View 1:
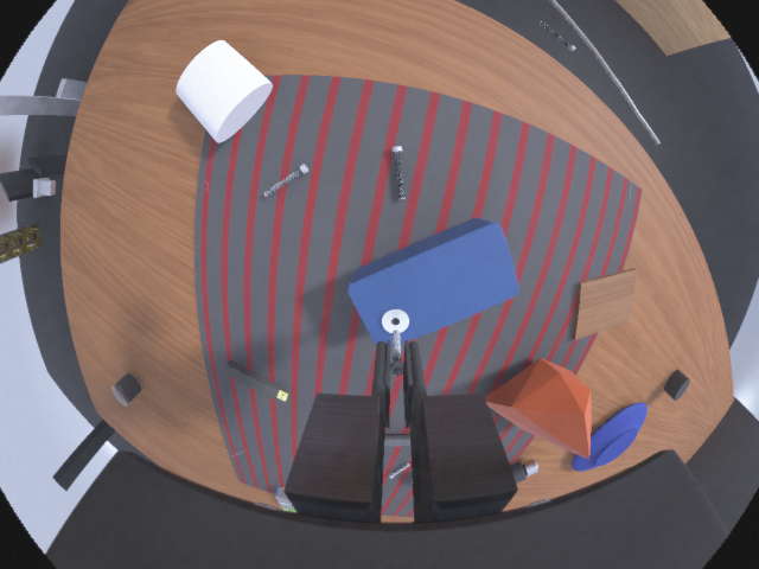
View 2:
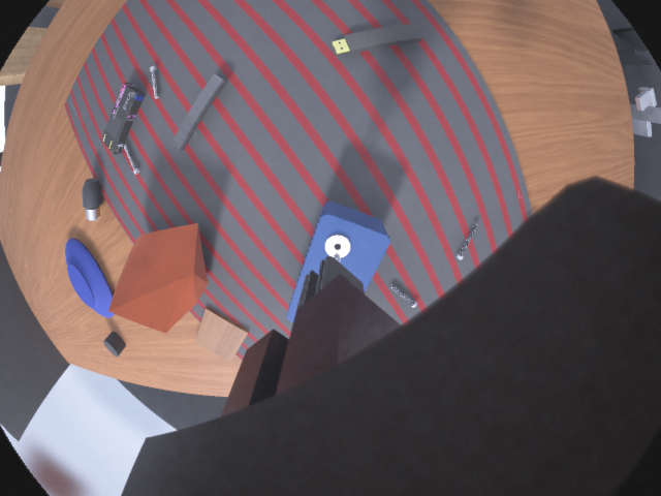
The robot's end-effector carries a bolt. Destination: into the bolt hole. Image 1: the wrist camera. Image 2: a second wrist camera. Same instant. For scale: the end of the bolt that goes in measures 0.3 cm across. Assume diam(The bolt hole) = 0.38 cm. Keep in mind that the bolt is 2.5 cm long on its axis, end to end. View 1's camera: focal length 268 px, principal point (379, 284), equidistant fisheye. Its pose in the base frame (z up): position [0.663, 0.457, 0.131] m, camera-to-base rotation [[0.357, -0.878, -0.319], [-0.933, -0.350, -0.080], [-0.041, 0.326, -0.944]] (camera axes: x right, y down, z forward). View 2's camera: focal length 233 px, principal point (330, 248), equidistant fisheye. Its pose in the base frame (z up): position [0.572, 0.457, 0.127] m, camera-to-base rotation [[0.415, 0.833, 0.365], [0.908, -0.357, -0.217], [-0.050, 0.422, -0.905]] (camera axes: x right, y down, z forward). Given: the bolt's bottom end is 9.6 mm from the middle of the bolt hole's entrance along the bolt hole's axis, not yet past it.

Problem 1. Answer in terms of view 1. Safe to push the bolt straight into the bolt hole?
Yes. It's lined up and straight, so slide it straight in.
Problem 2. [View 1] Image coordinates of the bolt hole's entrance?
(395, 321)
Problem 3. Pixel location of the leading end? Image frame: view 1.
(396, 332)
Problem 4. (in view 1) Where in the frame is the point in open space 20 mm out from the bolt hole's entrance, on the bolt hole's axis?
(396, 345)
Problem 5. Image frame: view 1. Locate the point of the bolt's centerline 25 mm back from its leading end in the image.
(397, 369)
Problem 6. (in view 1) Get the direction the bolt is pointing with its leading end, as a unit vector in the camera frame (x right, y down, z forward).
[0.04, -0.33, 0.94]
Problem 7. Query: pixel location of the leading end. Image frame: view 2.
(336, 256)
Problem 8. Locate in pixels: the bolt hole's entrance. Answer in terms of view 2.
(337, 246)
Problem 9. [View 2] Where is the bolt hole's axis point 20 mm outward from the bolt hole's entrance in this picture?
(336, 267)
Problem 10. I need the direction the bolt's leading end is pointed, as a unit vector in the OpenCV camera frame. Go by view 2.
[0.06, -0.42, 0.90]
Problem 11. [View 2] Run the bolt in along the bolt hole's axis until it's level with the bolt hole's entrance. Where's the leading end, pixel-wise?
(337, 246)
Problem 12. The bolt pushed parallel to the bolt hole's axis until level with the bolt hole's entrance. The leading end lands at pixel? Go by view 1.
(395, 321)
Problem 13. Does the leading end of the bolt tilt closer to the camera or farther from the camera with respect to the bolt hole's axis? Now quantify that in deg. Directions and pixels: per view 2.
Hard to tell from this view: probably between 35.0 deg closer and 5.0 deg farther. A closer look or another angle would help.
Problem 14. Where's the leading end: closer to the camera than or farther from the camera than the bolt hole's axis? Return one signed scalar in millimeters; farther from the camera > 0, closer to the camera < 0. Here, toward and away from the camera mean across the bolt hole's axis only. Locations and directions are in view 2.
0.1
